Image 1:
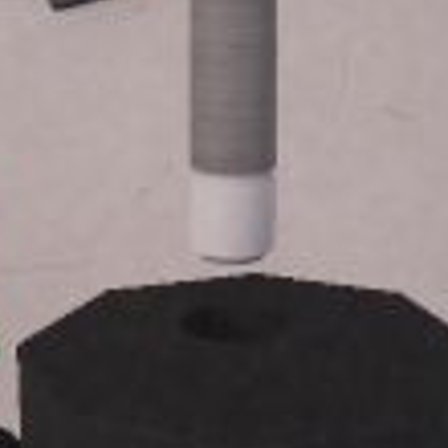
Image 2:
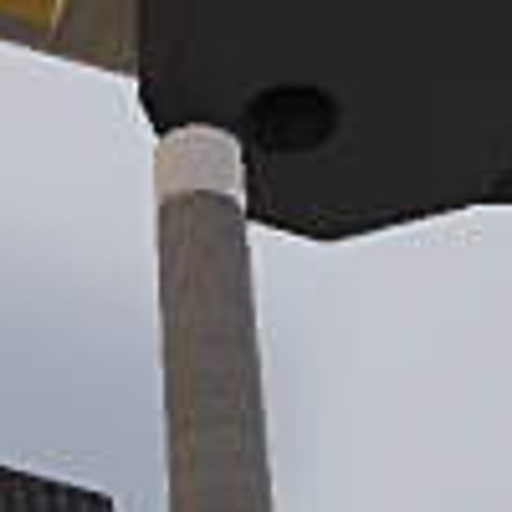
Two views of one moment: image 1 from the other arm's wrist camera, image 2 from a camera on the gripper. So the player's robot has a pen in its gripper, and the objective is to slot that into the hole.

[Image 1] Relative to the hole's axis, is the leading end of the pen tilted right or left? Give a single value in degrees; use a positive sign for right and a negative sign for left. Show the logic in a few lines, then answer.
Leading end at (232, 254)
20 mm back along its center line: (233, 53)
If it were straight, that would be at (233, 53)
The difference has a component of 0.0 px right
At about 10.59 px/mm, that's 0.0 / 10.59 = 0.0 mm
Its tail end leans asin(0.0 / 20) = 0° that way
Answer: 0
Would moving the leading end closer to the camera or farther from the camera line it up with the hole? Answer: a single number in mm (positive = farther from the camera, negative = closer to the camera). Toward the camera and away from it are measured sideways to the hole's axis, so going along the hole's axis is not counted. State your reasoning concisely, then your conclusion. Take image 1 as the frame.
Image 1: leading end at (232, 254), hole at (234, 322)
Image 2: leading end at (196, 148), hole at (290, 119)
Let g be the gap along the axis, d the offset away from image 1's camera, and s the offset to the right in image 1
s ≈ -0.1 mm
In image 1 it looks 6.6 mm out along the axis: 0.93 g + 0.36 d = 6.6
In image 2 it looks -9.1 mm across the axis (right is positive): -0.98 d + 0.17 s = -9.1
Solving: g = 3.5 mm, d = 9.3 mm
Answer: -9.3
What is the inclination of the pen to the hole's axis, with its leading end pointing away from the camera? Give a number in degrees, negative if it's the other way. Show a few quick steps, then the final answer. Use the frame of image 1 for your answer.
If it were straight, the pen would be seen about 72° from end-on
It's seen about 72° from end-on
Its tail end leans 72 - 72 = 0°
Answer: 0
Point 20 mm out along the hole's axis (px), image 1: (234, 110)
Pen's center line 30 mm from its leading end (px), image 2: (214, 411)
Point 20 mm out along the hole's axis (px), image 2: (310, 282)
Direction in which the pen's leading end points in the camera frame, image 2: [-0.03, -0.67, 0.74]
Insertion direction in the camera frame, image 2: [-0.03, -0.67, 0.74]
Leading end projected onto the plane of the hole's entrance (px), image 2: (194, 121)
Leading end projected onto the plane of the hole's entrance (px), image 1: (232, 288)
